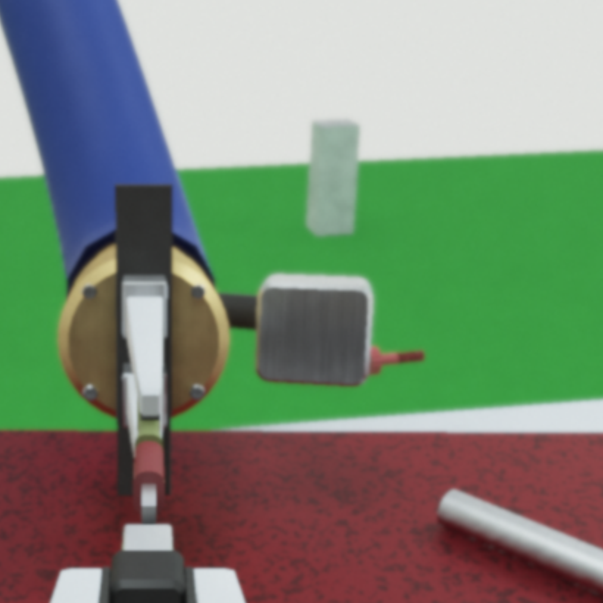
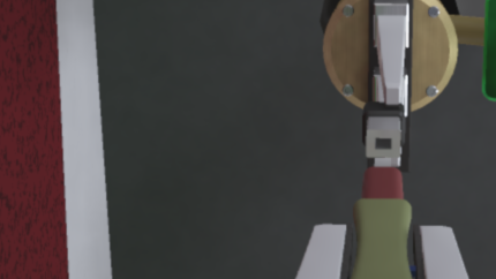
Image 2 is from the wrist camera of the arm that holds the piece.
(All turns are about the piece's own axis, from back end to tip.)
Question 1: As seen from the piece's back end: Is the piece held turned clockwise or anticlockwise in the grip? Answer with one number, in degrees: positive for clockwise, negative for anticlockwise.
0
